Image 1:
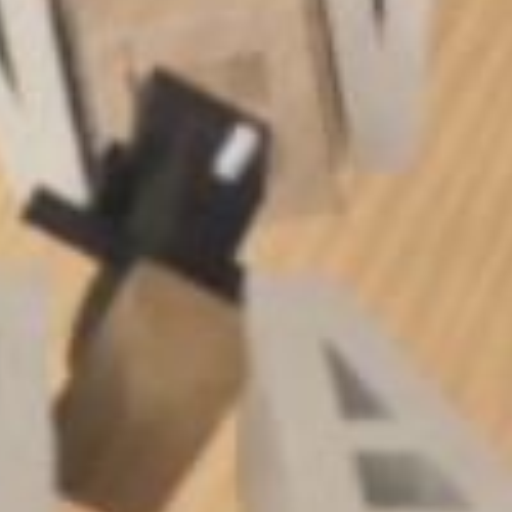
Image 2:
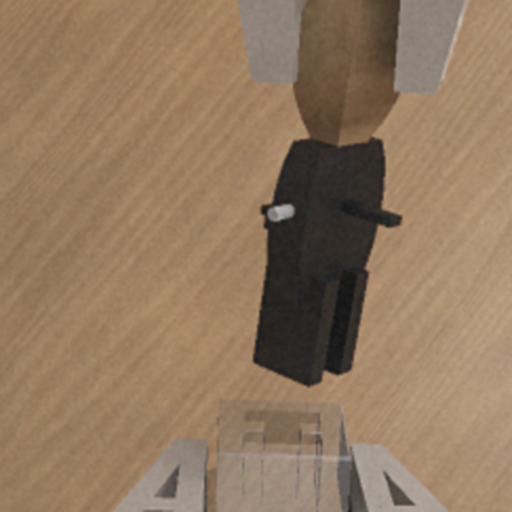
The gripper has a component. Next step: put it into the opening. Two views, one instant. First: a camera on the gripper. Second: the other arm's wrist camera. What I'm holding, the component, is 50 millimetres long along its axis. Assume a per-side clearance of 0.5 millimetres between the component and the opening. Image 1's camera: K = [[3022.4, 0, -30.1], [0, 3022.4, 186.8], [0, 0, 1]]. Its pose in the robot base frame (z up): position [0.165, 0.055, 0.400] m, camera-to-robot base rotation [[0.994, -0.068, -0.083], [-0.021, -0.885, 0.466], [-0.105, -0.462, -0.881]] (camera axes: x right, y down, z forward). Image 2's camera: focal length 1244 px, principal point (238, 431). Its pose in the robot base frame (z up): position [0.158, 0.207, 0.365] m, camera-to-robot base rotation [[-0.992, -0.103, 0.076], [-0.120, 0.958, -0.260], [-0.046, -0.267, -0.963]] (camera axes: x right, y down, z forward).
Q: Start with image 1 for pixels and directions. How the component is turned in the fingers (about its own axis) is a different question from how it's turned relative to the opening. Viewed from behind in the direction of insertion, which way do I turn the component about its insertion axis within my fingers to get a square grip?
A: Anticlockwise

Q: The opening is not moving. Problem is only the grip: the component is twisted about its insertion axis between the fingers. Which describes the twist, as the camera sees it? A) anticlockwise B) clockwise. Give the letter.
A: B

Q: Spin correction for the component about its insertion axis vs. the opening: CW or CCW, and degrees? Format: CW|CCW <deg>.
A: CCW 39.6

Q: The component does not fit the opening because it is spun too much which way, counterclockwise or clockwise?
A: clockwise
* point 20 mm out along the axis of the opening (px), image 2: (290, 284)
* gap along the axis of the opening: 0.010 m
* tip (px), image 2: (301, 367)
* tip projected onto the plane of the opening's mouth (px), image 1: (176, 98)
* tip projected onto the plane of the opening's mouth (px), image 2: (297, 436)

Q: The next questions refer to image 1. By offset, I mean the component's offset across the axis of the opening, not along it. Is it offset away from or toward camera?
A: Toward

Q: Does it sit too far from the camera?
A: No.
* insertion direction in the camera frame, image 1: [0.03, -0.36, 0.93]

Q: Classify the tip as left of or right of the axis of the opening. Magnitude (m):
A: 0.002 m left
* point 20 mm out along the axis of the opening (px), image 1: (222, 230)
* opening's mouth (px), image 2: (282, 426)

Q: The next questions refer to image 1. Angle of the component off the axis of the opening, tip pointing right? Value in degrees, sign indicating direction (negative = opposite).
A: +5.4

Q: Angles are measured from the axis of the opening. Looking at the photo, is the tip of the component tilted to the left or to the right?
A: To the right.
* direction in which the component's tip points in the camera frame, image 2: [-0.13, 0.89, 0.43]
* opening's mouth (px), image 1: (208, 128)
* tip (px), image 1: (181, 145)
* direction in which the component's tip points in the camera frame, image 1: [0.12, -0.38, 0.92]
